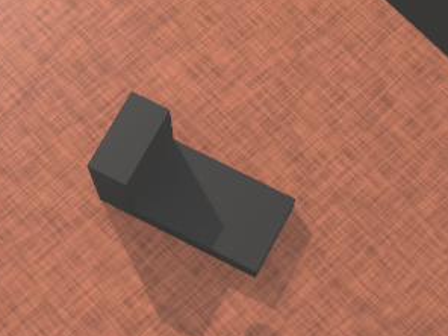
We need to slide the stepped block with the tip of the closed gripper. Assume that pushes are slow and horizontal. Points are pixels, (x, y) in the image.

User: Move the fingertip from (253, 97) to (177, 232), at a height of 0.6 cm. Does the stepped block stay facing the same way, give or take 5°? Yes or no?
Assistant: No
